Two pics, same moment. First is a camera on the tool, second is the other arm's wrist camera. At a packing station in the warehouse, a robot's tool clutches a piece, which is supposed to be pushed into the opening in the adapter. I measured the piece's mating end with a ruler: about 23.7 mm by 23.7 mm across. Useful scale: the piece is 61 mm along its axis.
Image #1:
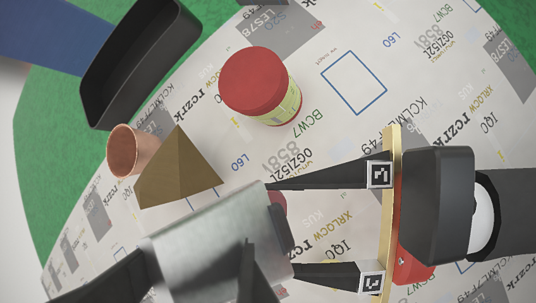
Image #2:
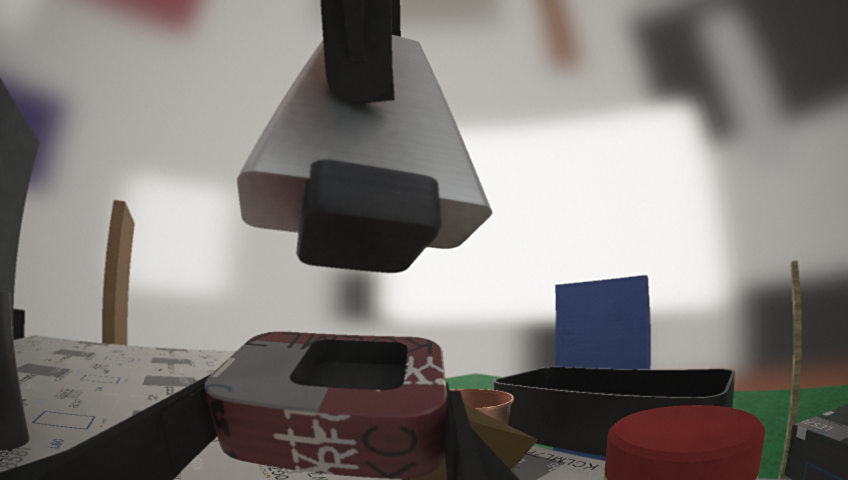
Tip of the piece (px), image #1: (269, 229)
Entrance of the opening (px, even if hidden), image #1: (251, 225)
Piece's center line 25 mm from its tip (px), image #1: (234, 246)
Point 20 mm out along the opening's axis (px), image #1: (249, 234)
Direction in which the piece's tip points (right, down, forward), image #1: [0.55, -0.01, 0.83]
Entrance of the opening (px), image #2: (352, 361)
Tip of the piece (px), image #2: (362, 247)
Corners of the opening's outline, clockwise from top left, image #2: (315, 338), (408, 342), (403, 390), (284, 383)
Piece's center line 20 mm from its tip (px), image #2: (366, 160)
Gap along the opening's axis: 28.0 mm
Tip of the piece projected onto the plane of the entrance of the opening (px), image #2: (367, 384)
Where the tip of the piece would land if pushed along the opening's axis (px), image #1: (268, 217)
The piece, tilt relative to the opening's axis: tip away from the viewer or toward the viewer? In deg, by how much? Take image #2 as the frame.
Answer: 34° toward
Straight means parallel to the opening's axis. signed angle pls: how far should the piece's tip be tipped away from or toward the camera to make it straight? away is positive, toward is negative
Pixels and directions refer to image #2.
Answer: +34°
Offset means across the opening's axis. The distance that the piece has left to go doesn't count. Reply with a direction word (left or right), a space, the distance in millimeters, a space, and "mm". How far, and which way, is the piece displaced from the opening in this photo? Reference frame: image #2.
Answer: right 3.0 mm
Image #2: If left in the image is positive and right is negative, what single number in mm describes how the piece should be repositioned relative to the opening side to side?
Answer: +3.0 mm
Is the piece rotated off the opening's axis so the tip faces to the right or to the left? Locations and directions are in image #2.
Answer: Left
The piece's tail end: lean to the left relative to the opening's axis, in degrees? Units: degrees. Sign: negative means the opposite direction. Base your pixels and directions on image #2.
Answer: -3
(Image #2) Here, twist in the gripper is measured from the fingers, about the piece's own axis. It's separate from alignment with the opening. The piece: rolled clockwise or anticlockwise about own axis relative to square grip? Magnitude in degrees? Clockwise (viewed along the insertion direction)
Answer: 22° anticlockwise
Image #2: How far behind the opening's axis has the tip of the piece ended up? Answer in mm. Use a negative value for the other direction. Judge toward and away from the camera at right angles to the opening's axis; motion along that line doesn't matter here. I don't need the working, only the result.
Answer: -10.9
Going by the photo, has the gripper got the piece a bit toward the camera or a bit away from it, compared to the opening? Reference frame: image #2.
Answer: A bit toward the camera, 10.9 mm.
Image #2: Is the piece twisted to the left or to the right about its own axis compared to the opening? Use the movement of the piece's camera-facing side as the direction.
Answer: Right
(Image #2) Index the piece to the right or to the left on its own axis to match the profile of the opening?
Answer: Left
